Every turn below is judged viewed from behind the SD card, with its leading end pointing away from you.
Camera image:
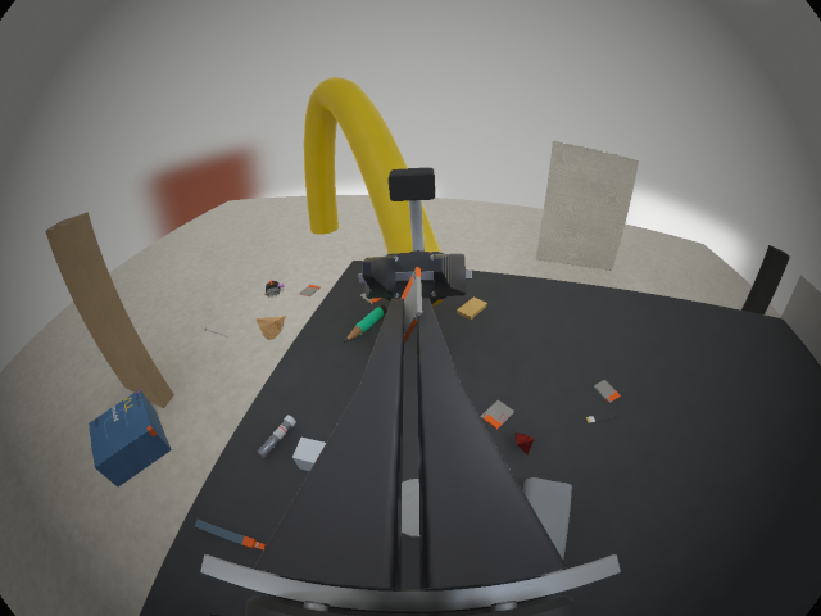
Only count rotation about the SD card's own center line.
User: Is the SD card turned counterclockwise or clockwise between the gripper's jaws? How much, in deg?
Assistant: clockwise, 22°
